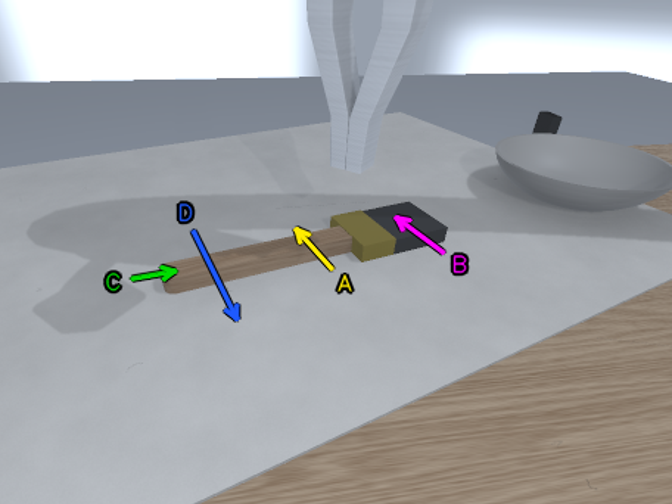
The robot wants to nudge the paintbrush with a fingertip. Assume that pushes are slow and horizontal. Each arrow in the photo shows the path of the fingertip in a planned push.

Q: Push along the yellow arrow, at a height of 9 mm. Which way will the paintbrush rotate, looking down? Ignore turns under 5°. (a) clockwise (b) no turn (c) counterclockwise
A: a
